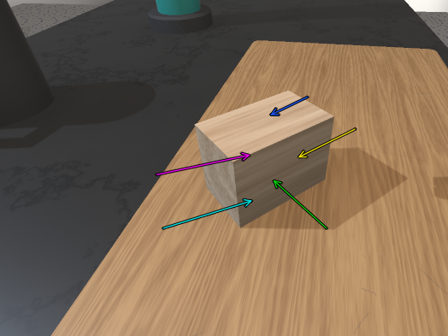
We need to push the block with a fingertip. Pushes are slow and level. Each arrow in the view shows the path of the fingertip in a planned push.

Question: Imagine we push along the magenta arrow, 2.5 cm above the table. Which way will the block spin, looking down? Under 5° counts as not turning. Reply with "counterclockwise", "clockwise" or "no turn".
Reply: no turn
